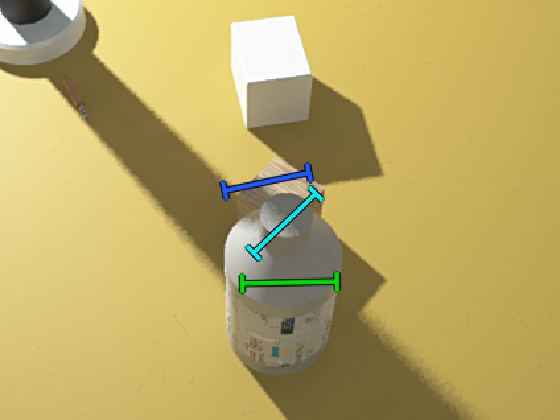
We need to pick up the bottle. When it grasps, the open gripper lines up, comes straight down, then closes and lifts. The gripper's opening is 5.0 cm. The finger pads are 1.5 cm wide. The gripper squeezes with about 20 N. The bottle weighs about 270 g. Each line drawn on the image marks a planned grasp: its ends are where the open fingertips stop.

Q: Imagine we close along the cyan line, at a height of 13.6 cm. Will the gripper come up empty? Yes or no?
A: No
